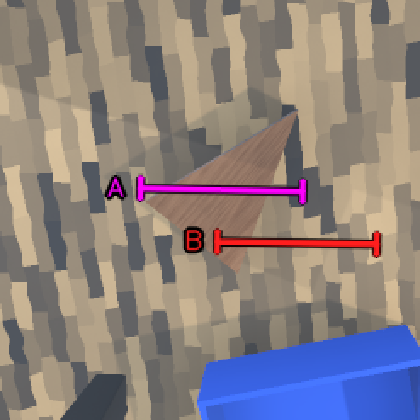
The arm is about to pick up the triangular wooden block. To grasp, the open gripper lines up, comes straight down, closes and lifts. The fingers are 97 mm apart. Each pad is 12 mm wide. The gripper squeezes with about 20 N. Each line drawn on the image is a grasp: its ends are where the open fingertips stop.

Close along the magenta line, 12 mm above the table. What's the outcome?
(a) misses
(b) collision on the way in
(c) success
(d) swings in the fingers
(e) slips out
c
